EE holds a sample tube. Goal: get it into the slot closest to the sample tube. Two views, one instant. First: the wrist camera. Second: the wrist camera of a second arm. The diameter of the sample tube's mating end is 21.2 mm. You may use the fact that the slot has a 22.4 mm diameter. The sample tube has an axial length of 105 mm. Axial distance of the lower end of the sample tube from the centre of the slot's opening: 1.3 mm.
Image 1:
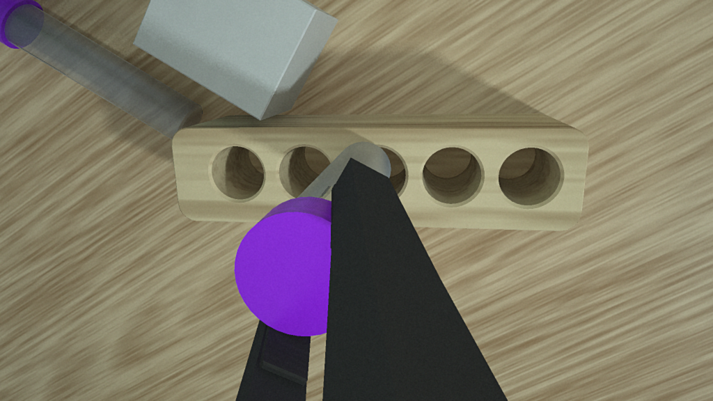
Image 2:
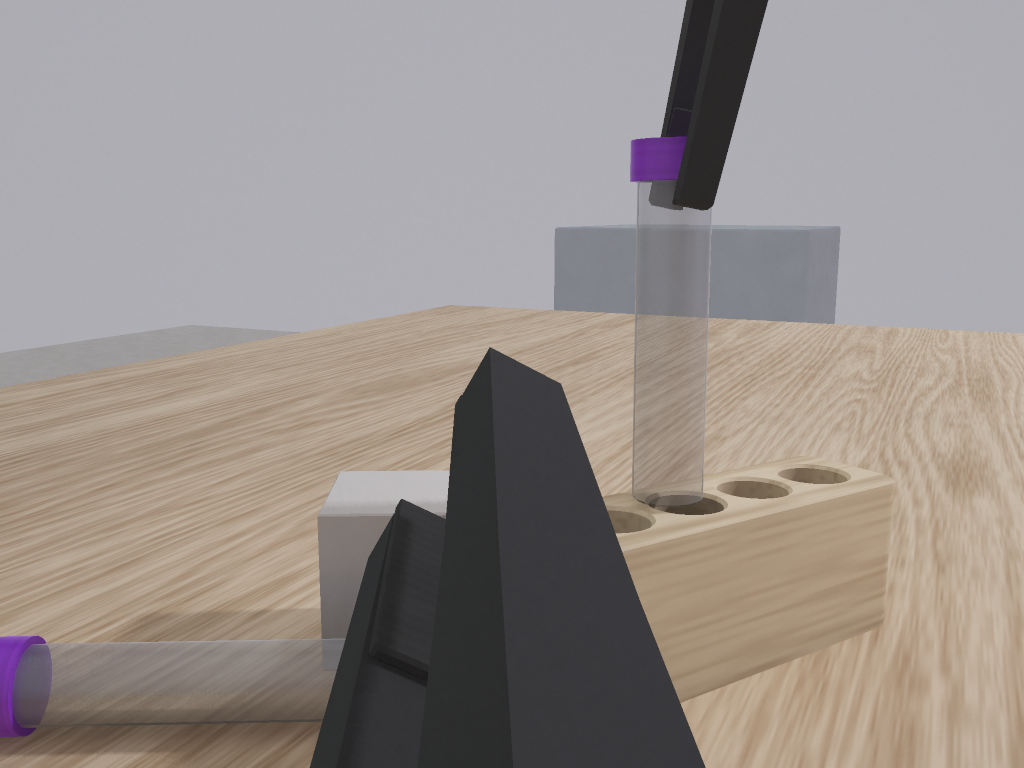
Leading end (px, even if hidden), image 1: x=363, y=168
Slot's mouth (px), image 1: x=376, y=175
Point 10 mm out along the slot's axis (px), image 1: x=374, y=181
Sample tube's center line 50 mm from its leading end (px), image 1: x=343, y=201
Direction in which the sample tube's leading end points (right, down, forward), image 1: [0.15, -0.26, 0.96]
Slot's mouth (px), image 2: x=686, y=502
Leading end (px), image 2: x=667, y=498
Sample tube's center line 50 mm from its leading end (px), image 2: x=671, y=333
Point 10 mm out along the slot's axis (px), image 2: x=687, y=470
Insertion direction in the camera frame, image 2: [0.00, 0.98, 0.18]
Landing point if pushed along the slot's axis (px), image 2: x=666, y=502
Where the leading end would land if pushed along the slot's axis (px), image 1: x=364, y=167
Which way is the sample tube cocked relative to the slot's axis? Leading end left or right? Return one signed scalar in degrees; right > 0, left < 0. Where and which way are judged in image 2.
0
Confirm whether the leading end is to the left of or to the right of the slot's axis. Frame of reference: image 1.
Left
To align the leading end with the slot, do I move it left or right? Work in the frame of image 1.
Right
